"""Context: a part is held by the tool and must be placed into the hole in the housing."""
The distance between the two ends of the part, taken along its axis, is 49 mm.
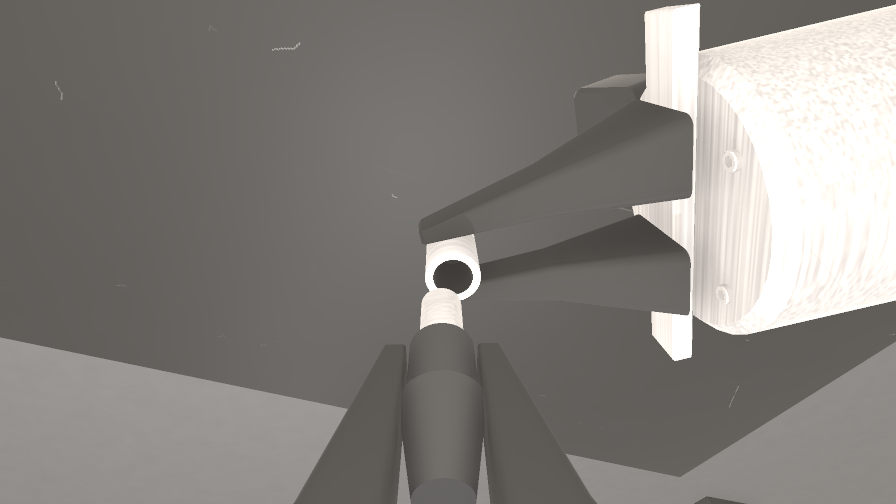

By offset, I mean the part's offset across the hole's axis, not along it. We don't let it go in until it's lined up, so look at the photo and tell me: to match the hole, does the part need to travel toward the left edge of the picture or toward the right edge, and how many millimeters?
Toward the right edge, 3 mm
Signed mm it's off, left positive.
3 mm
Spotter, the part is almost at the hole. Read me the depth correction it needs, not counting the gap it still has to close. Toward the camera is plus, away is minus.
+2 mm
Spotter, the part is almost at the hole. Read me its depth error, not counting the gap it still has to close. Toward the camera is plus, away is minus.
-2 mm
